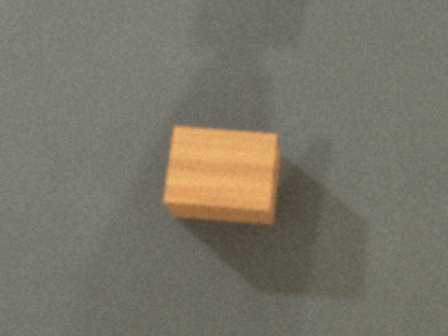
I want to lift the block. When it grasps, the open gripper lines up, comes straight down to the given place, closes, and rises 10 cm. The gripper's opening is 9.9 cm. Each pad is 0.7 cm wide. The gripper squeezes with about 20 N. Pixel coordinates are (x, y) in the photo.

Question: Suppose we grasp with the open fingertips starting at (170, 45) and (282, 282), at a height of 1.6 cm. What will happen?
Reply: It's held firmly, and lifts cleanly.
